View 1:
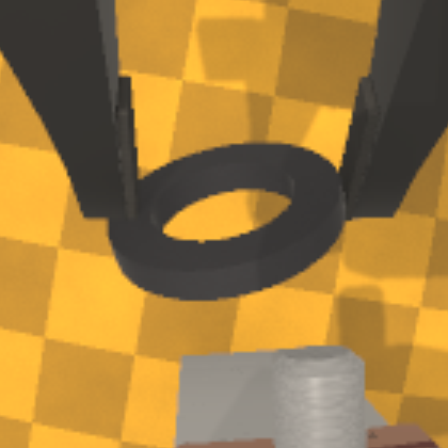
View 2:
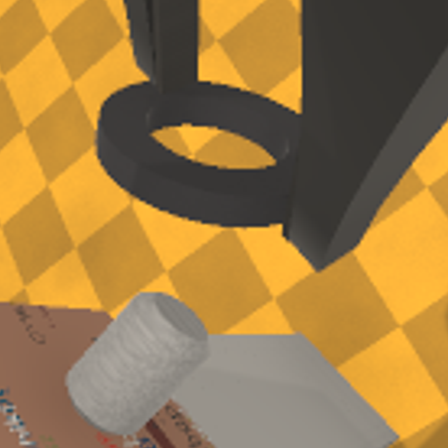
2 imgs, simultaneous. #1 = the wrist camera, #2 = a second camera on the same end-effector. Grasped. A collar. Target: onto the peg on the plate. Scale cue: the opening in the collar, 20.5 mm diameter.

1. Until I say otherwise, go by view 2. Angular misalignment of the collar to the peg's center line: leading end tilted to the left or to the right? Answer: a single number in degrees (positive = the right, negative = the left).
22
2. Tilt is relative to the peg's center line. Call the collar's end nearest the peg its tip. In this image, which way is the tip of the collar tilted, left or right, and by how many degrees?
Right, 22 degrees
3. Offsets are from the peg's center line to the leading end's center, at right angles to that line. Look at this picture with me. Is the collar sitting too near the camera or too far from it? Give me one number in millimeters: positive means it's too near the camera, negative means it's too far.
-4.3 mm
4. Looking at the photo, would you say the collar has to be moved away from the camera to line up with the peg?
No
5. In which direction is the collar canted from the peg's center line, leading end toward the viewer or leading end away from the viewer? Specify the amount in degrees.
22° away
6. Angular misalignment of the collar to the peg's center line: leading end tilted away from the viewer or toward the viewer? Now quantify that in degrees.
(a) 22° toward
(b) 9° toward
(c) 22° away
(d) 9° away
c
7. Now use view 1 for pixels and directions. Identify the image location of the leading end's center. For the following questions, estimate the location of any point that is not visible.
(229, 227)
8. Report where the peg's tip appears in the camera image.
(316, 352)
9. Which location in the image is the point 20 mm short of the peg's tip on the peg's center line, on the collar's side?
(310, 217)
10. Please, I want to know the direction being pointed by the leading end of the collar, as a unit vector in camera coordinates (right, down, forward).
[0.22, 0.87, 0.44]
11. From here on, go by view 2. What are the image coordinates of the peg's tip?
(181, 316)
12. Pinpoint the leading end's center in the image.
(211, 160)
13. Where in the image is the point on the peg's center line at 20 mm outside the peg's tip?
(271, 212)
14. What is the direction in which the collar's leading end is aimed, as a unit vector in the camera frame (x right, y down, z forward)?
[-0.18, 0.89, 0.42]
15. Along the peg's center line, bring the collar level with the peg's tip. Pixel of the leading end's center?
(129, 258)
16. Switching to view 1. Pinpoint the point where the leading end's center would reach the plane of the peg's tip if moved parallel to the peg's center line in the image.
(237, 360)
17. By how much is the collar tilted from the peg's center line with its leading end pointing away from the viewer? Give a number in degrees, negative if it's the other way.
30
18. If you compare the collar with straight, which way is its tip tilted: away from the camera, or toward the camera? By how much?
Away from the camera, 30 degrees
